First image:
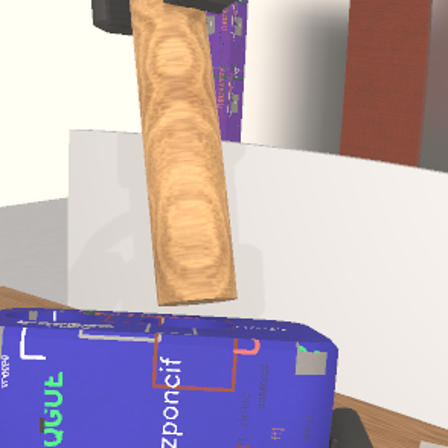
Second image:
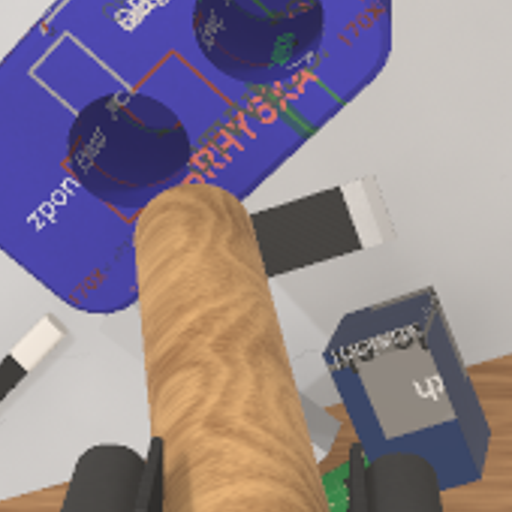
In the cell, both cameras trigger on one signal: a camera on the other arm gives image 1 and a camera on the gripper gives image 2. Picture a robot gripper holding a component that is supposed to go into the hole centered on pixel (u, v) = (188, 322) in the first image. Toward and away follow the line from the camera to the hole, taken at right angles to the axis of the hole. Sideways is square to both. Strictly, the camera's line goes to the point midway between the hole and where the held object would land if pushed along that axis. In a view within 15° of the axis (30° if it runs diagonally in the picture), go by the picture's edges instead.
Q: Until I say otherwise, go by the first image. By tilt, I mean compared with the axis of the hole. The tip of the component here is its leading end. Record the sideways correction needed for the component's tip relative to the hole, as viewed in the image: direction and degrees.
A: Left, 8°

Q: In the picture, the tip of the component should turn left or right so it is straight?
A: left

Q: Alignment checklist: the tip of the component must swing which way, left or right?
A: left

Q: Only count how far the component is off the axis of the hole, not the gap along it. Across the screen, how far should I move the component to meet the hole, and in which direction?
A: 2 mm to the left

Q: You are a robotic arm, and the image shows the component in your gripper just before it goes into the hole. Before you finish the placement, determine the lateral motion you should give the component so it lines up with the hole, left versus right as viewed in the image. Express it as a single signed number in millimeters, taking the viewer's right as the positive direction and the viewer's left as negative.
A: -2 mm

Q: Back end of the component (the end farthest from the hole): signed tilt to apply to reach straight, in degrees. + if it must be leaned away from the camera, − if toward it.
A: -8°

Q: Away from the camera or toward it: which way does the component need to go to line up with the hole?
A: toward

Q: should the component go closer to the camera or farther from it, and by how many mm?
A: closer to the camera, 15 mm
